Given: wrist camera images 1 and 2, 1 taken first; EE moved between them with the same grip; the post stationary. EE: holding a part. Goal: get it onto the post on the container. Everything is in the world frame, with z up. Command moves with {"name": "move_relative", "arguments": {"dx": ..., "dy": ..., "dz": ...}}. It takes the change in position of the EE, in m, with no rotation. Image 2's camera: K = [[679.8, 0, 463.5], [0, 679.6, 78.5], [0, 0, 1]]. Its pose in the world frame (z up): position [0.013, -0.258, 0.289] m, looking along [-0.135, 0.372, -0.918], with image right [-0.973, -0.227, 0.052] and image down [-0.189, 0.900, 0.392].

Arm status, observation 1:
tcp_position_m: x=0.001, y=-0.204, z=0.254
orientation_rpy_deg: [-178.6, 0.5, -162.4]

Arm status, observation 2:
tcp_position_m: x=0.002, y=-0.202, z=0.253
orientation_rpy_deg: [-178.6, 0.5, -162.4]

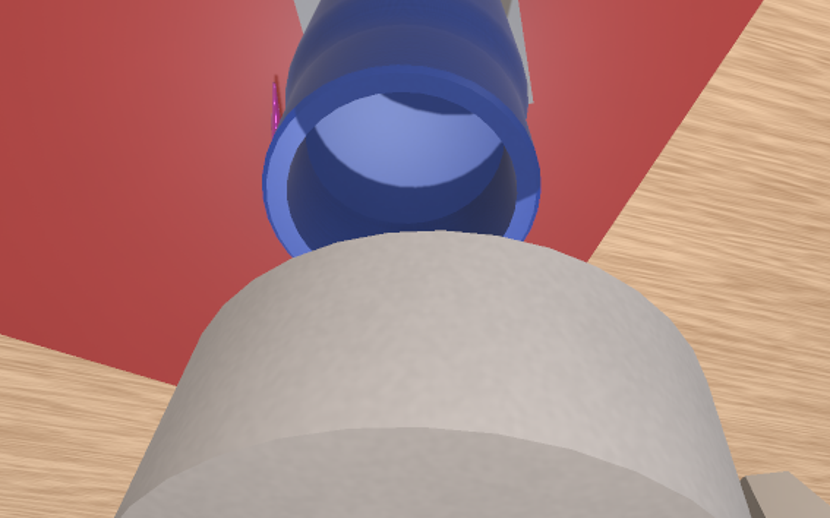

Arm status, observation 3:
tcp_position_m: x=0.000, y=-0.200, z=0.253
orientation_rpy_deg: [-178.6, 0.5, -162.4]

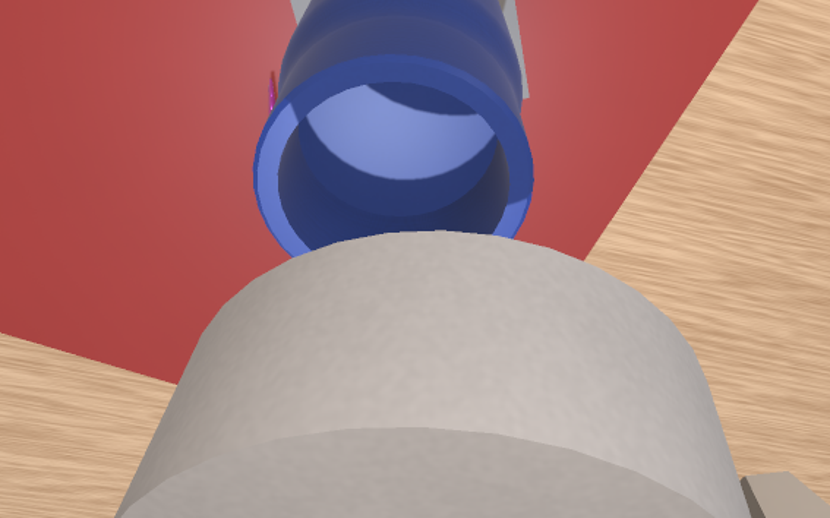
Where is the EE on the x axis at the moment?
0.000 m
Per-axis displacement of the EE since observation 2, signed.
x=-0.002, y=0.002, z=0.000
